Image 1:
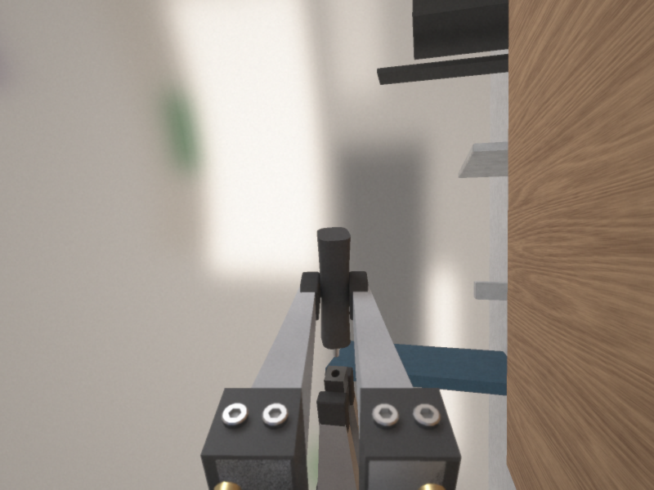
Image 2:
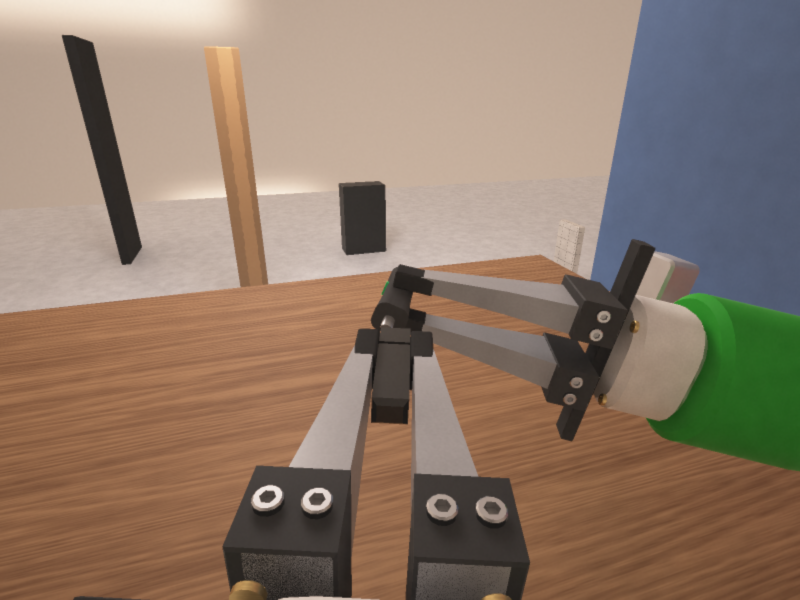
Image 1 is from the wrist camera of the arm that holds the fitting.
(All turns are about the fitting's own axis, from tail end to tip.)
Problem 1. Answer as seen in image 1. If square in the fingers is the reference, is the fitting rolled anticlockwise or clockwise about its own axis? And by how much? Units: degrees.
11 degrees anticlockwise
